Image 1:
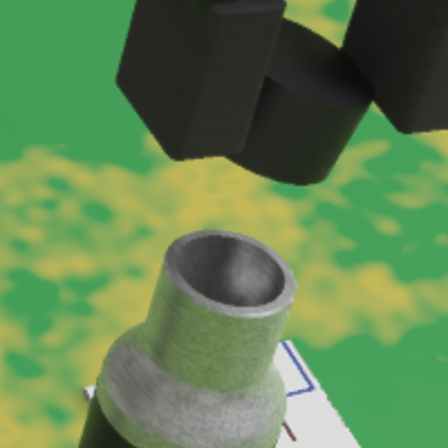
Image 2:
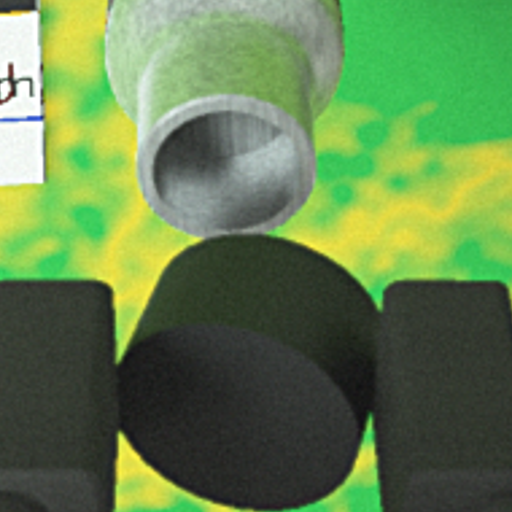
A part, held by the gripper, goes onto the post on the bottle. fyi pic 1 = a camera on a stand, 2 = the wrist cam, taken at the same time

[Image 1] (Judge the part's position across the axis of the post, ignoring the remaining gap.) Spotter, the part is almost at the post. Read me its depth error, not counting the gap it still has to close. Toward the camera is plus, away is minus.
+2 mm

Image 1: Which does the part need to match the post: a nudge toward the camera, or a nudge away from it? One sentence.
It needs a nudge away from the camera.

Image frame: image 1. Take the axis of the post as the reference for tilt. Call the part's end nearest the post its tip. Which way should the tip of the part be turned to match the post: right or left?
Right

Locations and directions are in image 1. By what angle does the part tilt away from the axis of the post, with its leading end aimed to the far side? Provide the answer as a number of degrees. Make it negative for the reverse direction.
-11

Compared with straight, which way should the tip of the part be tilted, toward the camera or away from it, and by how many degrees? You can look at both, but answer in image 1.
Away from the camera, 11°
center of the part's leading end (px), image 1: x=252, y=135
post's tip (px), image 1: x=230, y=270
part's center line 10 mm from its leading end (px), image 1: x=290, y=70
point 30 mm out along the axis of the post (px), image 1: x=288, y=87
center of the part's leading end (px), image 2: x=269, y=327
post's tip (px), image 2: x=226, y=172
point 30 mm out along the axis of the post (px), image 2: x=229, y=384
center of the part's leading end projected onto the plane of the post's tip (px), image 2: x=262, y=169
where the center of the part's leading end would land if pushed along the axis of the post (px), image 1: x=208, y=276

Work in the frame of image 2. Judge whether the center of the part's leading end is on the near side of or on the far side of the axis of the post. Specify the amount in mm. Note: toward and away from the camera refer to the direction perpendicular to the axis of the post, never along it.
0 mm

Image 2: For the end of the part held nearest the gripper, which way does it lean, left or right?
left
